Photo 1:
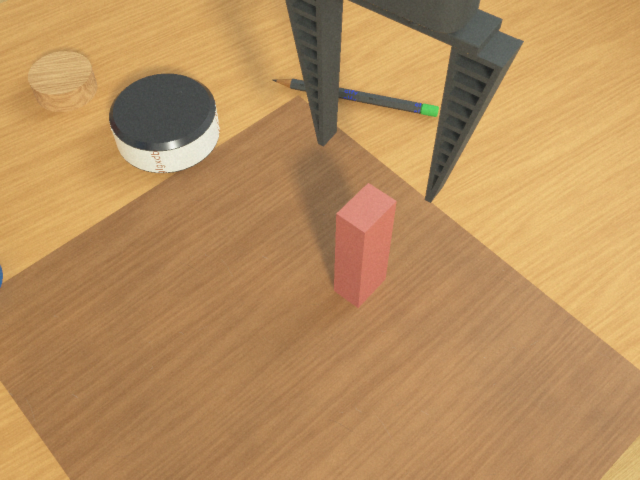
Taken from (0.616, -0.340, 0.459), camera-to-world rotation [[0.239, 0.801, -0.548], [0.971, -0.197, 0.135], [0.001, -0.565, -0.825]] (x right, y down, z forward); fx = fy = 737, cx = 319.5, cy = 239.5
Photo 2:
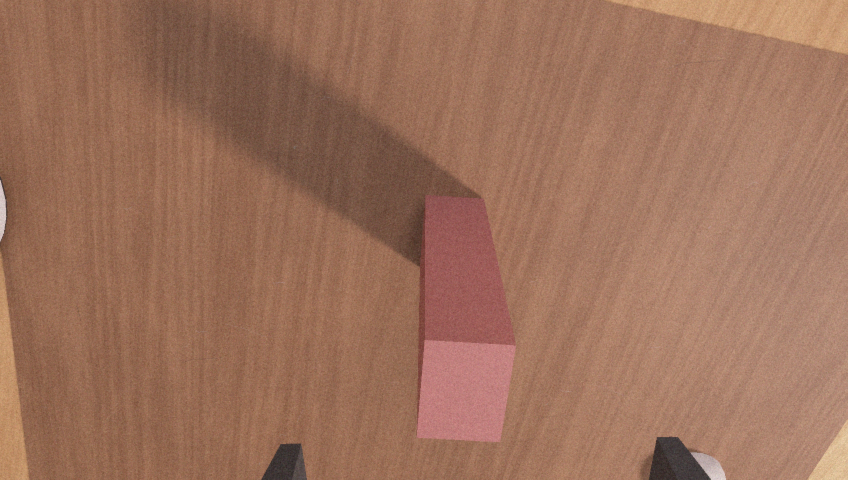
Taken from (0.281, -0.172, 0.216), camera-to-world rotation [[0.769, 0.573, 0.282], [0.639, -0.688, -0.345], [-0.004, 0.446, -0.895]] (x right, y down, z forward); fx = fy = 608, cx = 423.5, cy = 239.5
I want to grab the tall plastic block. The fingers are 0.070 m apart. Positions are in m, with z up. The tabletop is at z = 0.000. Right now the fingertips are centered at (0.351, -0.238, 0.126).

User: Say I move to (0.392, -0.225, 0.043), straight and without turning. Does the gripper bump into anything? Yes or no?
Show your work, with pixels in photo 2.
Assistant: Path of the gripper's tip: (477, 466) to (577, 309)
Height above the table: 0.126 m to 0.043 m
After 0.052 m, a finger hits the tall plastic block at (418, 417).
Answer: Yes

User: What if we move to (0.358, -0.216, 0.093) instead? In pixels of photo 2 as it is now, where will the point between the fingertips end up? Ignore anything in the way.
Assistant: (552, 322)

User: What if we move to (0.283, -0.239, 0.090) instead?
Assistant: (238, 201)

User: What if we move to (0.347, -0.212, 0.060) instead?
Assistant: (512, 226)

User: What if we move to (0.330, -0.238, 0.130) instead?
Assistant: (398, 431)

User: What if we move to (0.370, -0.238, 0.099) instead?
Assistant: (527, 420)

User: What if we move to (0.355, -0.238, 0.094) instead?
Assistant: (480, 374)
